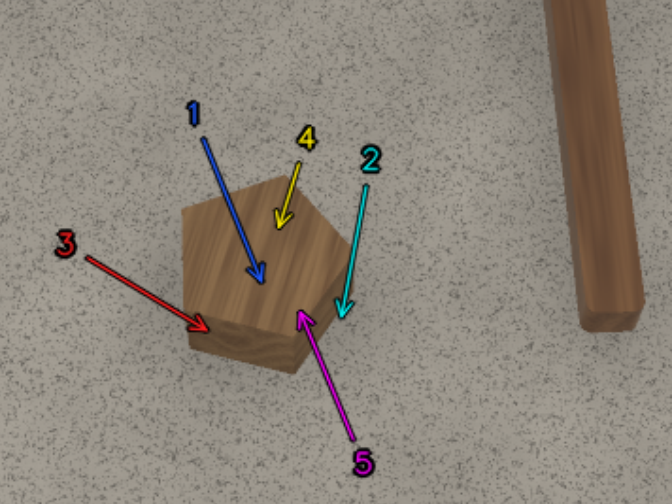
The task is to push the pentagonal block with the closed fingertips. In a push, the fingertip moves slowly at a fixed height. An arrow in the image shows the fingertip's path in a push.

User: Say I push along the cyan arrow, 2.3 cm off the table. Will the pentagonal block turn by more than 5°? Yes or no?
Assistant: Yes
